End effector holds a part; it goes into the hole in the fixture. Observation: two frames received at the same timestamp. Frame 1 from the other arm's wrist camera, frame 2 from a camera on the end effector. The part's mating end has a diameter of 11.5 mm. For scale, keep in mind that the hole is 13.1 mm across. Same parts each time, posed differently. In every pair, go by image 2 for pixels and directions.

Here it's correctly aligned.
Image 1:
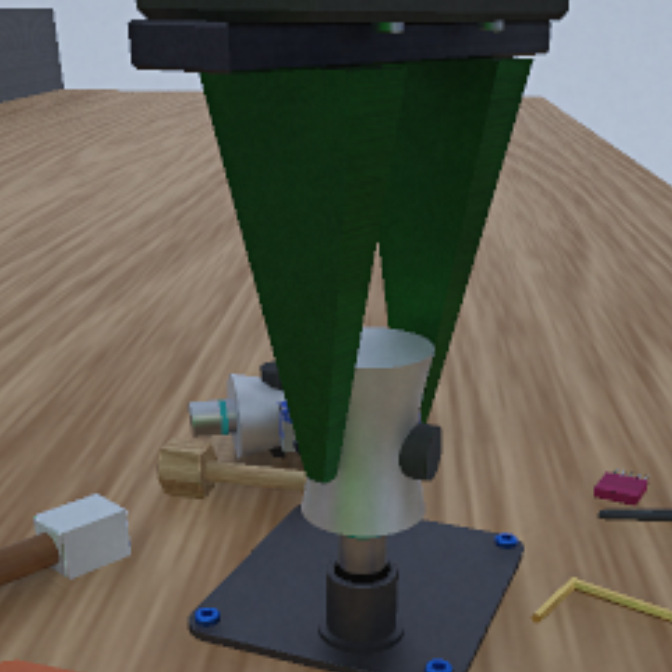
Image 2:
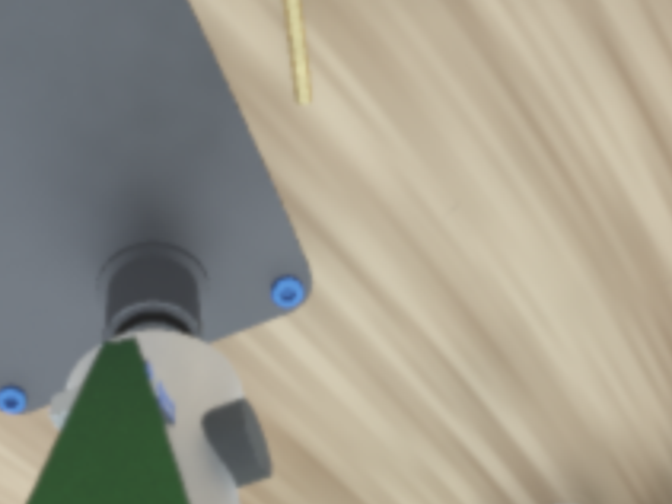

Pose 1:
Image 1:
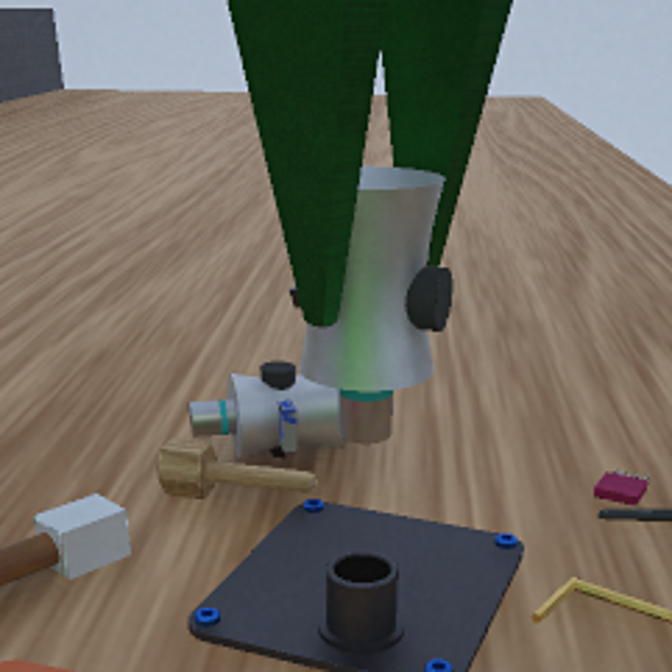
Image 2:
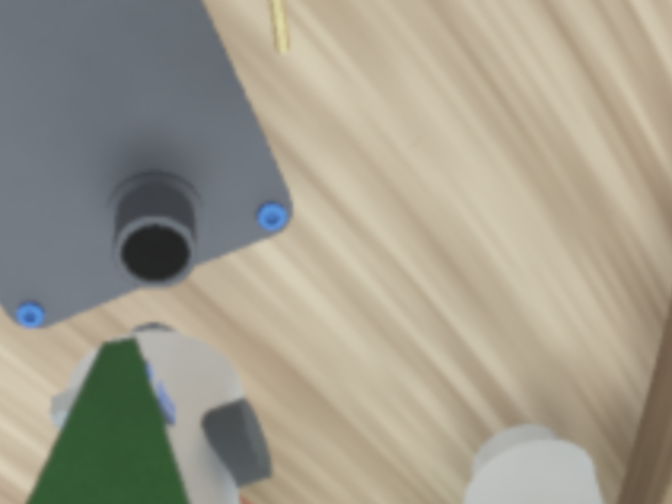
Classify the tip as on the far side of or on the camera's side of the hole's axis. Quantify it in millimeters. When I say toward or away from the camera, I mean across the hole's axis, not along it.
1 mm to the camera's side

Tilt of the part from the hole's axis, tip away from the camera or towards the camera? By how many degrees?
0°

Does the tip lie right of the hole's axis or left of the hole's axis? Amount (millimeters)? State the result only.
0 mm
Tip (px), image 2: (153, 349)
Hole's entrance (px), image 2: (155, 254)

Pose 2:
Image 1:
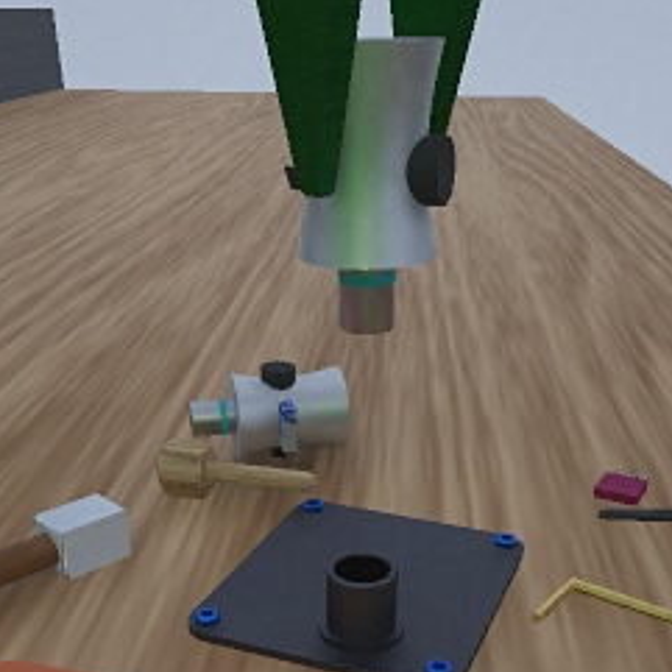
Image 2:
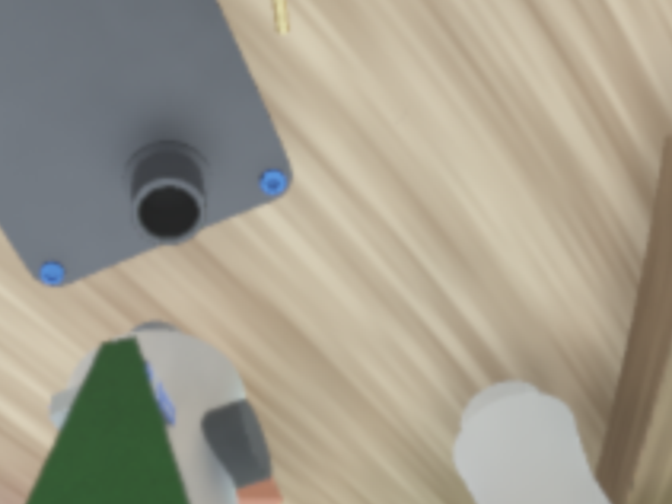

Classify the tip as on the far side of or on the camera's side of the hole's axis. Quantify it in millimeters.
3 mm to the camera's side

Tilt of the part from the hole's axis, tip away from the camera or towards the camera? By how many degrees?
1° towards

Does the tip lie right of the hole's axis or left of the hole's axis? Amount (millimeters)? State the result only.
3 mm left
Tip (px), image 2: (156, 347)
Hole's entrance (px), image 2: (168, 213)

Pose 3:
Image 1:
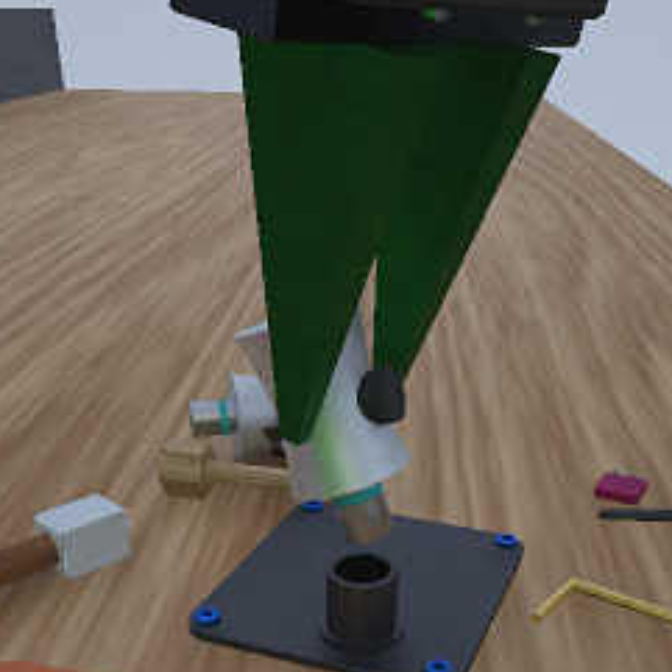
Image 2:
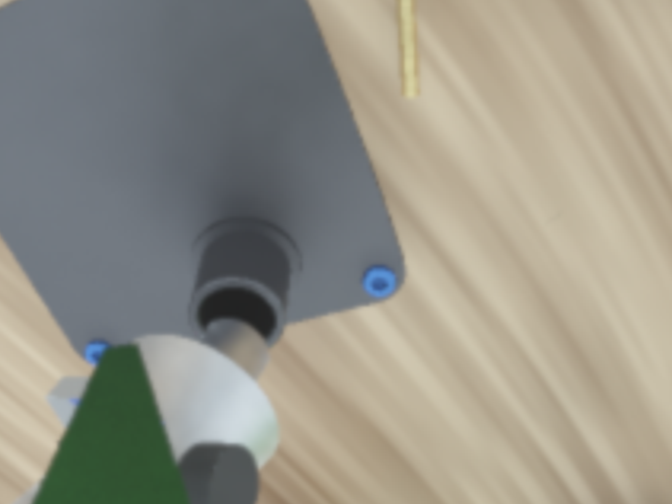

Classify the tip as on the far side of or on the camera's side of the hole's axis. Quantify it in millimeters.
2 mm to the camera's side

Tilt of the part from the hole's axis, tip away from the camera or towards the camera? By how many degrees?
9° towards

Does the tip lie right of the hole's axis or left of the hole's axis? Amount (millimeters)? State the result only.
1 mm right
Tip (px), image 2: (238, 344)
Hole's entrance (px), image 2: (236, 319)
